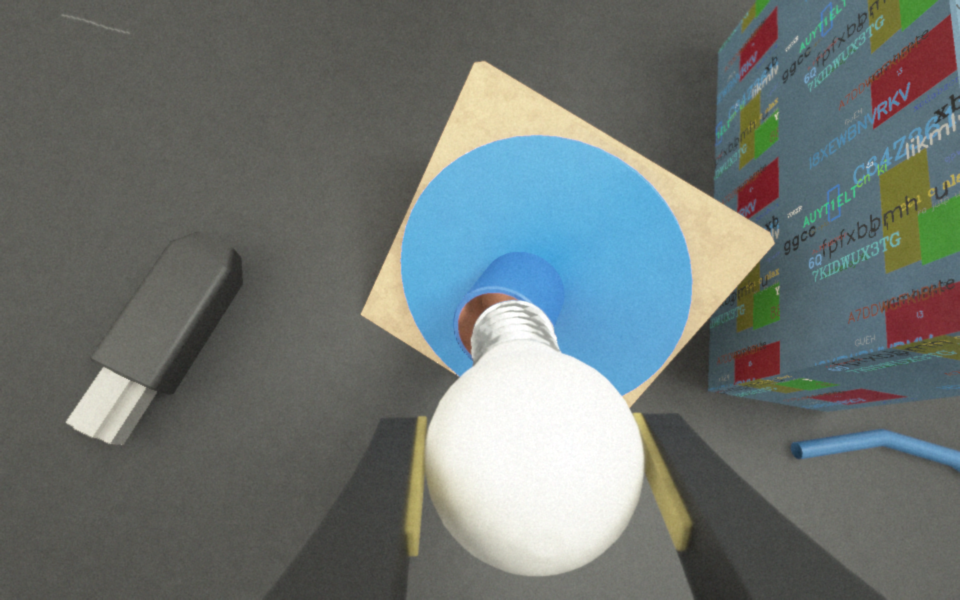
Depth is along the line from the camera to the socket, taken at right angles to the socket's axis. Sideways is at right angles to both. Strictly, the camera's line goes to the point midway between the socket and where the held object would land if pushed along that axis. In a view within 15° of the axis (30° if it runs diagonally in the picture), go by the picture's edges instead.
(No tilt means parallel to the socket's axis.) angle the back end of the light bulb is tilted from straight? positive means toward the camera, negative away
+8°
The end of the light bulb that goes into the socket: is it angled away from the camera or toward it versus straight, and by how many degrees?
Away from the camera, 8°
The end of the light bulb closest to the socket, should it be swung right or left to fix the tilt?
It should be swung right.
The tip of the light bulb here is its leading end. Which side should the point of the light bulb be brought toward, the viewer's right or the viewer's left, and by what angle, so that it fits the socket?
The viewer's right, 17°
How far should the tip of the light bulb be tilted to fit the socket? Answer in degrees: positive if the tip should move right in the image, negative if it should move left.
+17°
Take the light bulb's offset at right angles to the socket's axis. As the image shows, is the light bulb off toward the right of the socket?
Yes
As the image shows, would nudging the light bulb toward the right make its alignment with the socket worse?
Yes
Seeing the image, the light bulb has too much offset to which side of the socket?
The right
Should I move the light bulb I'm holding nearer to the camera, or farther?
I should move it farther.
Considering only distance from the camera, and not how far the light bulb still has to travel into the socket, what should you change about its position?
Move it farther from the camera
